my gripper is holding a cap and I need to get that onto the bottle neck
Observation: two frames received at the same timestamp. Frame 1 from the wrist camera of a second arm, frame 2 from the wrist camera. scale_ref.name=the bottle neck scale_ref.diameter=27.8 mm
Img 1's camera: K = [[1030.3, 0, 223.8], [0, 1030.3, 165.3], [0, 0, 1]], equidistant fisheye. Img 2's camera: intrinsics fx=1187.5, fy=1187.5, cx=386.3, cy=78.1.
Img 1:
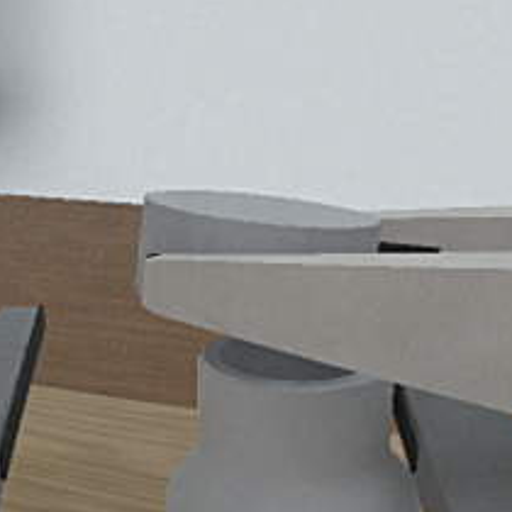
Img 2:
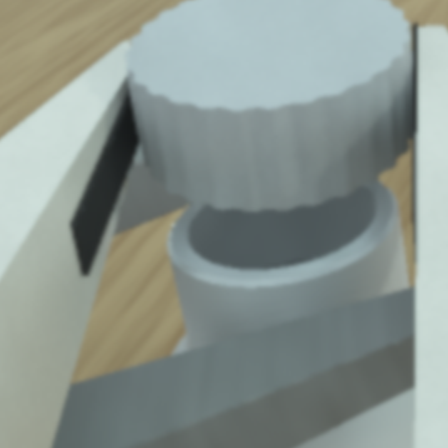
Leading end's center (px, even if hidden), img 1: (252,297)
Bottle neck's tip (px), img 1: (297,353)
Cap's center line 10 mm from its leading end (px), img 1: (260,227)
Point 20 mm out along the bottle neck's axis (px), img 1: (300,215)
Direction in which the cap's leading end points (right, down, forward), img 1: [-0.11, 0.99, 0.08]
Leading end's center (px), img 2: (280,133)
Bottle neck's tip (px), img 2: (282,217)
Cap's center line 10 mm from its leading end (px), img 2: (271,60)
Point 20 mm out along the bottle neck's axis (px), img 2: (254,63)
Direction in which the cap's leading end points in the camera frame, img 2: [0.06, 0.88, 0.48]
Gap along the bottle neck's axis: 8.1 mm
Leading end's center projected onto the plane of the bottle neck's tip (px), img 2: (290,191)
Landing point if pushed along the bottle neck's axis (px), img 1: (251,352)

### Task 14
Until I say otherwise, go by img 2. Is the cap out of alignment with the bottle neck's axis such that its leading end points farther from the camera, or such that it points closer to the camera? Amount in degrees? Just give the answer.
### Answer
Farther, 6.2°

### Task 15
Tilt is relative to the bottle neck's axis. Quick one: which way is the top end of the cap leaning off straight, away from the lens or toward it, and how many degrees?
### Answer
Toward the lens, 6.2°

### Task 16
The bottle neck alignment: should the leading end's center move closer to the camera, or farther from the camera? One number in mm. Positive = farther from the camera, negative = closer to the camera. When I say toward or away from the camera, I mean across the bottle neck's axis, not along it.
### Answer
-6.3

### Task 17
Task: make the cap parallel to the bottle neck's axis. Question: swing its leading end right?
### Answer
Yes

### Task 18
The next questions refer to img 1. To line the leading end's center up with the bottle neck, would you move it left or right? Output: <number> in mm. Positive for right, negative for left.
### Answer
6.4

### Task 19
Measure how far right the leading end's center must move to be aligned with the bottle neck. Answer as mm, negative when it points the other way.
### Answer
6.4
